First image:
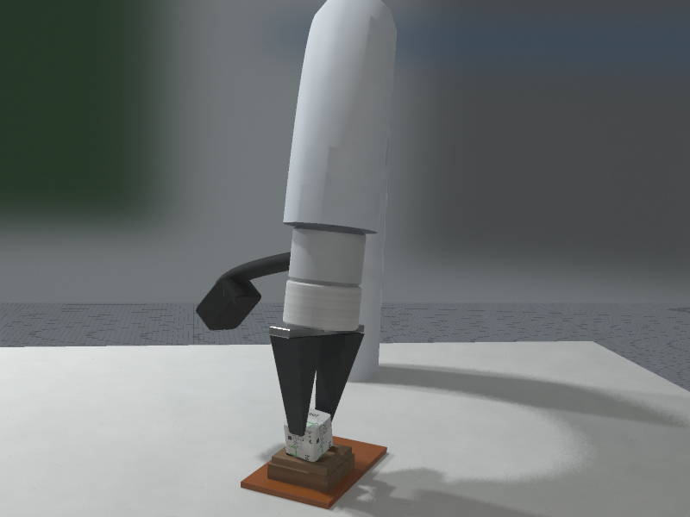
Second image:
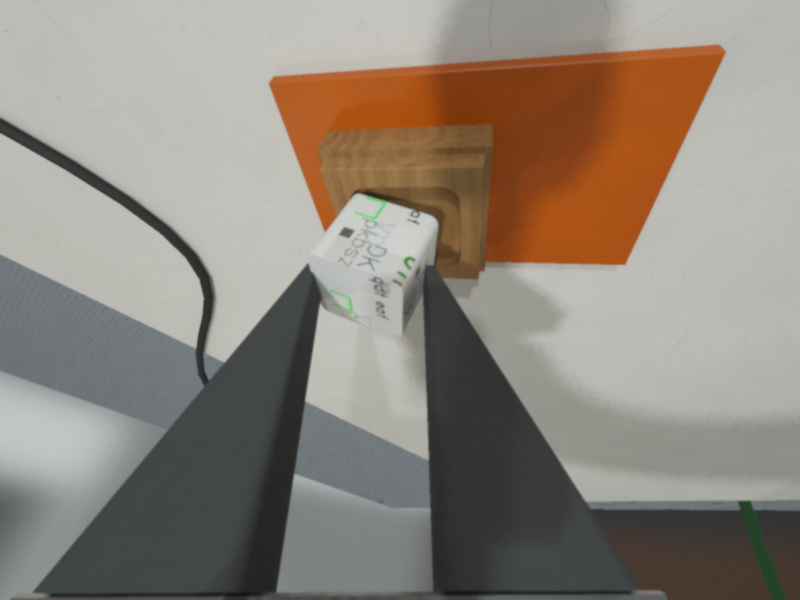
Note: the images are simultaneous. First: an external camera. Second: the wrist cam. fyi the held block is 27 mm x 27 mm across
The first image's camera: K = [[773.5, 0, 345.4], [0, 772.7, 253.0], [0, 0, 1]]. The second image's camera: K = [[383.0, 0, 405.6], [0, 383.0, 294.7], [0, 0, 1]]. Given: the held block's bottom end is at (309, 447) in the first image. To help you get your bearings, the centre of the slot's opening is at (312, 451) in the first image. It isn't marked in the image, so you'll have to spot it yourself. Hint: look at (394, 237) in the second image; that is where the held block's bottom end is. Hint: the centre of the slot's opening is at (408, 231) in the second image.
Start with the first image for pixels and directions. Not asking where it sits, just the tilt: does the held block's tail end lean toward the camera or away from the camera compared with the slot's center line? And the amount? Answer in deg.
Toward, 13.5 degrees

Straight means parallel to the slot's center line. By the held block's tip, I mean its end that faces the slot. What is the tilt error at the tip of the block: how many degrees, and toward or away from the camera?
13.5° away from the camera

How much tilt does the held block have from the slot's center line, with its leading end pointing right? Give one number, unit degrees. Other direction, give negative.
6.3

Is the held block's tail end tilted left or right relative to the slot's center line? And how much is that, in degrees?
Left, 6.3 degrees

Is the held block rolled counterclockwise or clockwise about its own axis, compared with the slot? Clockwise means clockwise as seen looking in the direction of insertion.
Clockwise

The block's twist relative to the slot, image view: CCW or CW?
CW

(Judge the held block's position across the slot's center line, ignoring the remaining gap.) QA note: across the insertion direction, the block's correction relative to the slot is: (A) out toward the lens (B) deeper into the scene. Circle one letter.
B

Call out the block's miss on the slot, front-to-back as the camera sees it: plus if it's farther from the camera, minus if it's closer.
-2.9 mm

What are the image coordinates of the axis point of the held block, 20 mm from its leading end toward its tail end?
(307, 425)

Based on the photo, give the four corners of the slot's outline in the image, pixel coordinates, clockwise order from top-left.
(283, 454), (303, 439), (341, 448), (322, 463)

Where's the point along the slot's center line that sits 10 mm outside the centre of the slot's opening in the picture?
(313, 438)

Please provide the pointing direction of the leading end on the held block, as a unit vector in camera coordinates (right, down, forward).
[0.06, 0.93, 0.37]

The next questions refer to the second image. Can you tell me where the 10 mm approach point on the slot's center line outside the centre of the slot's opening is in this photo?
(403, 253)

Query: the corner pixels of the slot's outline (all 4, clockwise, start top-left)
(345, 188), (460, 186), (461, 267), (368, 265)

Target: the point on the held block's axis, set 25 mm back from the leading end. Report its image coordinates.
(357, 298)

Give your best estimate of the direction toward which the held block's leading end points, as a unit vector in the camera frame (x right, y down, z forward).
[0.39, -0.75, 0.54]

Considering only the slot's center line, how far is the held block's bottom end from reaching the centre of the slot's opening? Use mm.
4.0 mm

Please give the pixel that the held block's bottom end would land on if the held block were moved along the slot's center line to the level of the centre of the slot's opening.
(396, 229)

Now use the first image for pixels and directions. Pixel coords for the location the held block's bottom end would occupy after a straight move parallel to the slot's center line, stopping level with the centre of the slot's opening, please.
(309, 452)
